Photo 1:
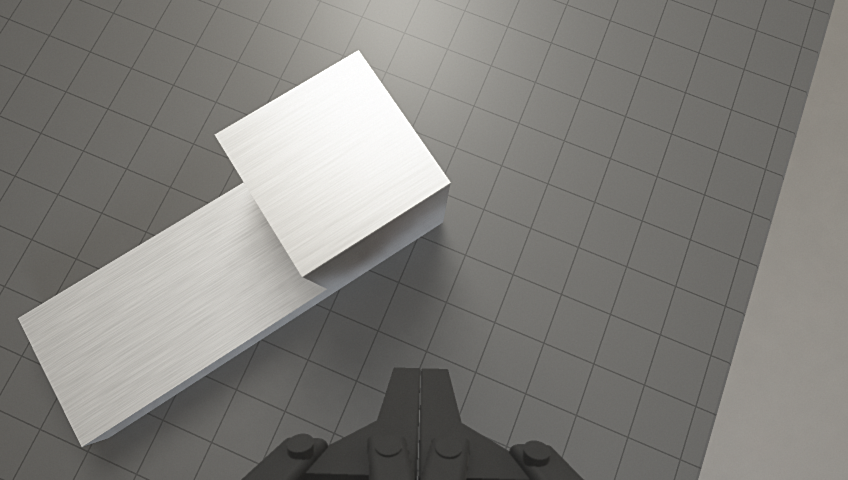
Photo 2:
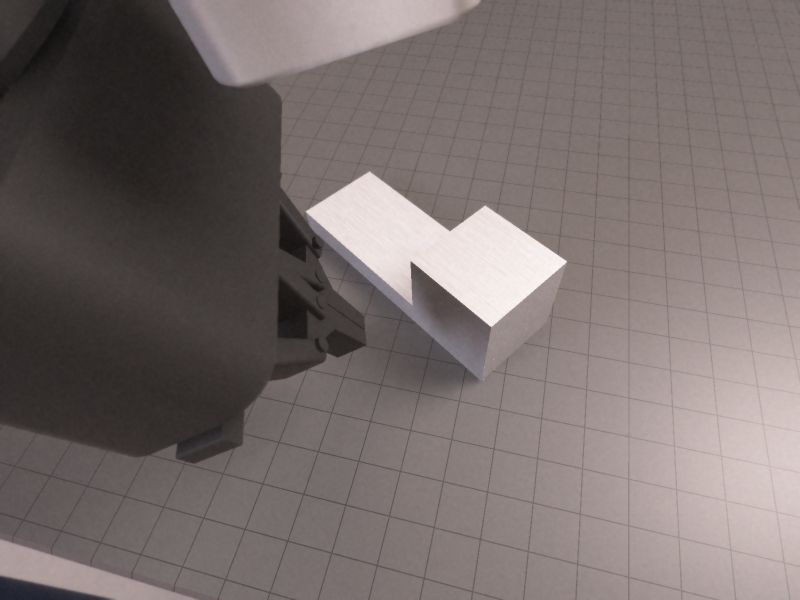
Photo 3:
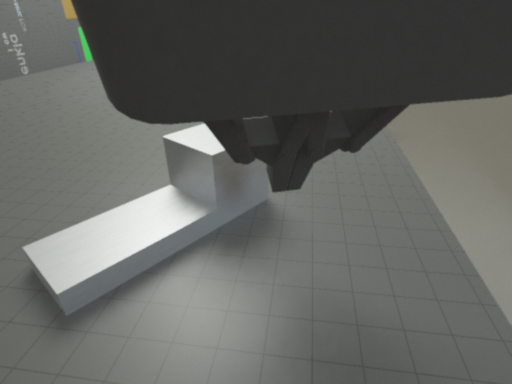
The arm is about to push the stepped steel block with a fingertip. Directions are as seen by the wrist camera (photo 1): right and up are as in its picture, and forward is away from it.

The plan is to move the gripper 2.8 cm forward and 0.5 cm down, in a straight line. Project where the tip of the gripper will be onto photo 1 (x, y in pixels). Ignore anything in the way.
[420, 381]

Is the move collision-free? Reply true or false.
true
